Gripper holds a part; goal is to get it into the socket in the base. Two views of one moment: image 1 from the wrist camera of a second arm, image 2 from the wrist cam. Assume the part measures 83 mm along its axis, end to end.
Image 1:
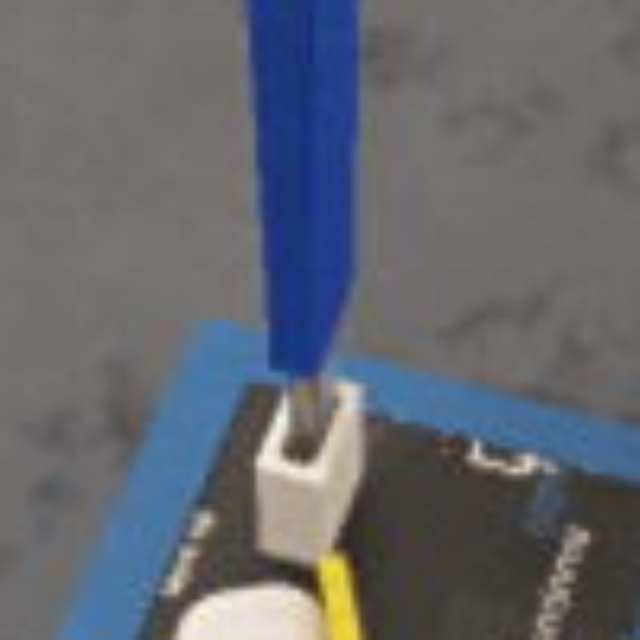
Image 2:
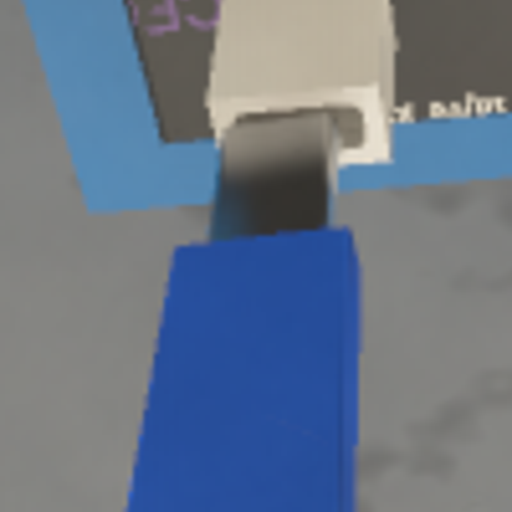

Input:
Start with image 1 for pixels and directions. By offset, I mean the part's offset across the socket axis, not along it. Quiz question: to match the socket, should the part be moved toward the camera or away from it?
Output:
Toward it
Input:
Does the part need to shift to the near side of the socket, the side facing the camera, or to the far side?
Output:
near
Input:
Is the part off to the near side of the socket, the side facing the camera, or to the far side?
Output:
far
